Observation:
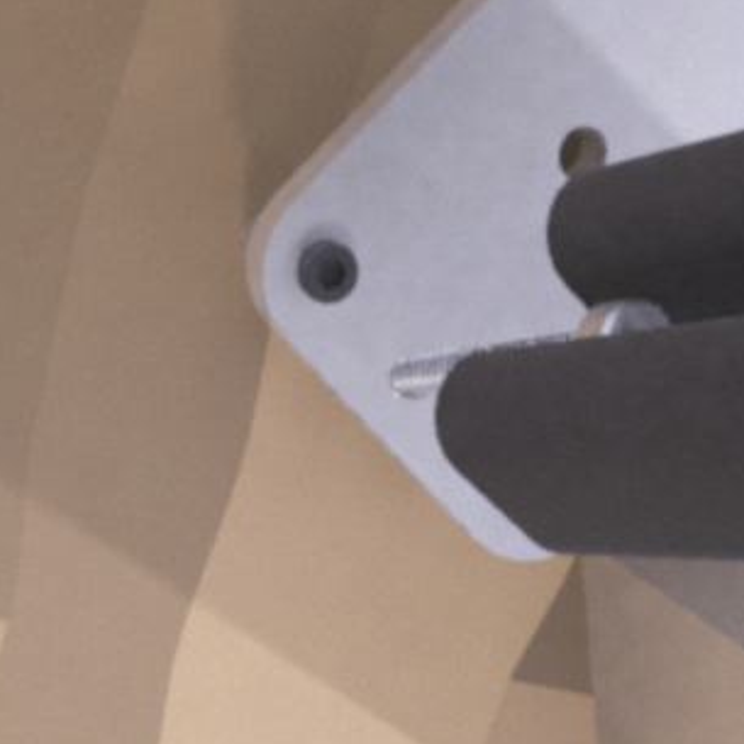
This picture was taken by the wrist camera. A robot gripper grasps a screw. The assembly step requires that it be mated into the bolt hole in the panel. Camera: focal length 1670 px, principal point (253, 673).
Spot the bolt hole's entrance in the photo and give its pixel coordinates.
(582, 153)
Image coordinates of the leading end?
(403, 378)
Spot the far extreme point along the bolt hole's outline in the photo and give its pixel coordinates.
(604, 163)
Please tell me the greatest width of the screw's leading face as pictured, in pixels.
45 px
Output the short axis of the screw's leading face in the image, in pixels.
37 px
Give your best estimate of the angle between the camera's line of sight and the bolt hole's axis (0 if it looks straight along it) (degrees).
28°
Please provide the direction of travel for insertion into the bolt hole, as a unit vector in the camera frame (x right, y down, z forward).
[-0.28, -0.38, 0.88]
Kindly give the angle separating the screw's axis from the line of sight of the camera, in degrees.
35°
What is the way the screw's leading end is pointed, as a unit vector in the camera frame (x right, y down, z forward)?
[-0.50, -0.09, 0.86]
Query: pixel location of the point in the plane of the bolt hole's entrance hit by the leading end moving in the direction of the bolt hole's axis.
(324, 328)
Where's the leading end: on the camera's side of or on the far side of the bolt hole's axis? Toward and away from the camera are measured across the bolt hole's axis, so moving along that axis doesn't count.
Camera's side
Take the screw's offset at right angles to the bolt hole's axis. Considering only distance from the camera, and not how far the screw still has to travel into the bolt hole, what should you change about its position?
Move it farther from the camera
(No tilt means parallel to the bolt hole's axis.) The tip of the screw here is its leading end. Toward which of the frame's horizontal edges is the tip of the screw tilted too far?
Toward the bottom edge
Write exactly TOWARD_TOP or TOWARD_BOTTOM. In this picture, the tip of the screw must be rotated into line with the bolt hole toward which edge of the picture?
TOWARD_TOP
